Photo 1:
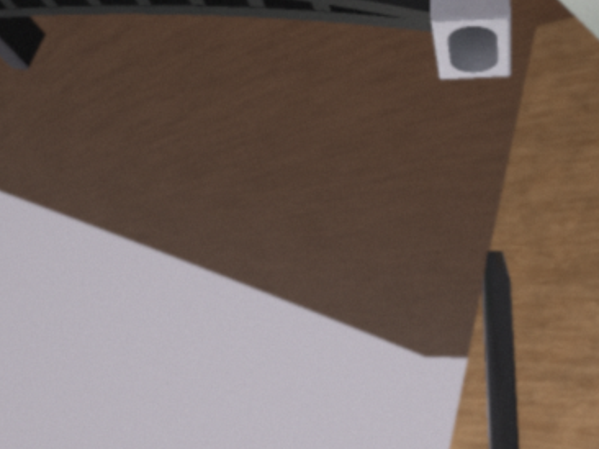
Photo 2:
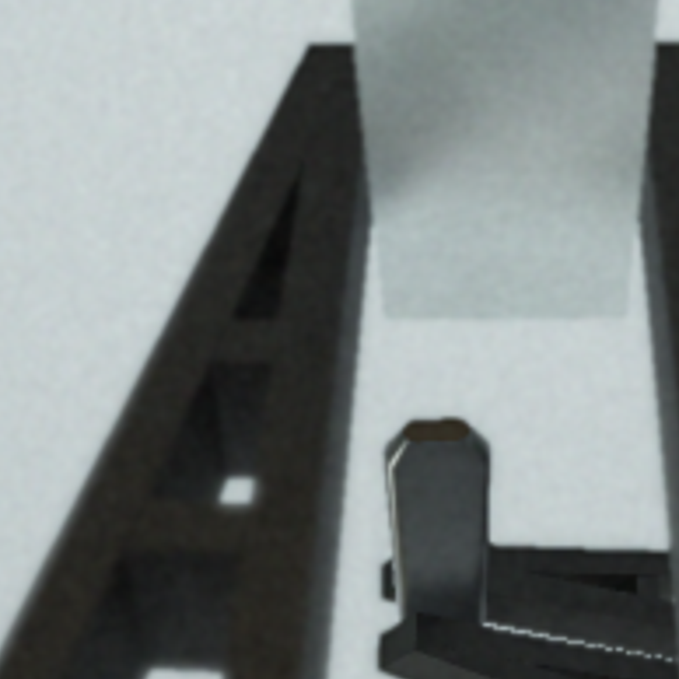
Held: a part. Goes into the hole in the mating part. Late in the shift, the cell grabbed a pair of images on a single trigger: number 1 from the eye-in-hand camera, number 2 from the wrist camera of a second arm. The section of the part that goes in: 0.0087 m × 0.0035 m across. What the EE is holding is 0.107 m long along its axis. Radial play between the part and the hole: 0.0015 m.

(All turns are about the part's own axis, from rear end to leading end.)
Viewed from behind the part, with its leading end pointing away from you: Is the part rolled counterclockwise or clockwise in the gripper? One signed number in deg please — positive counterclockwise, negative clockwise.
-3
